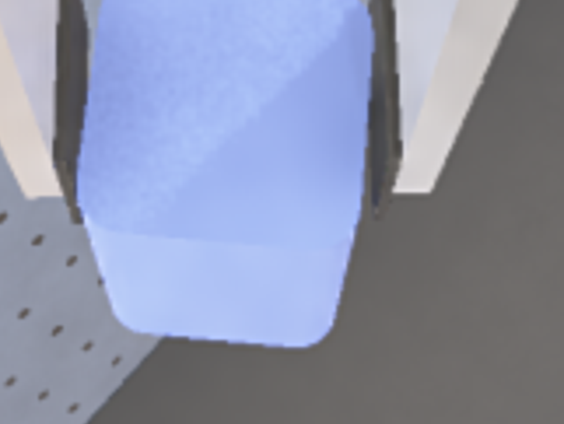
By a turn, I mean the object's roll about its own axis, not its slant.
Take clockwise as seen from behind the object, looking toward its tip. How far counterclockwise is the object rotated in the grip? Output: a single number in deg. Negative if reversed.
-6

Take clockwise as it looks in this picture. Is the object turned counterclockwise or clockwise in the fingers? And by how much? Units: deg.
Clockwise, 6°
